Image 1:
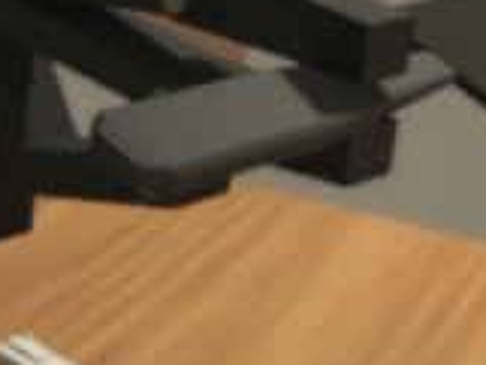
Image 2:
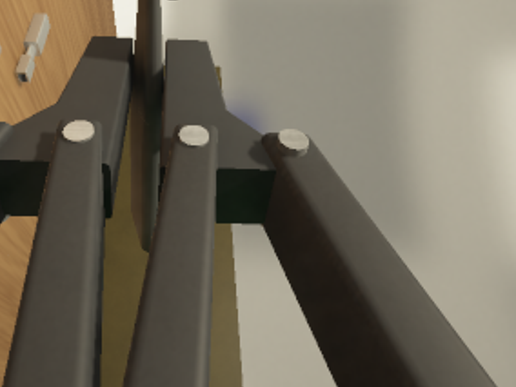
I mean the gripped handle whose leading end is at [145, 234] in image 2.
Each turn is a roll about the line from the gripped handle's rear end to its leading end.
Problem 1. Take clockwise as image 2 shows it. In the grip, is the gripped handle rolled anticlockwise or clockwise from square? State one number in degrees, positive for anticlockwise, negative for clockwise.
18.8

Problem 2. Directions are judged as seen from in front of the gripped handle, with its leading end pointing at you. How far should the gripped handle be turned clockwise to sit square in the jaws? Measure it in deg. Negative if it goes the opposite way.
-18.8
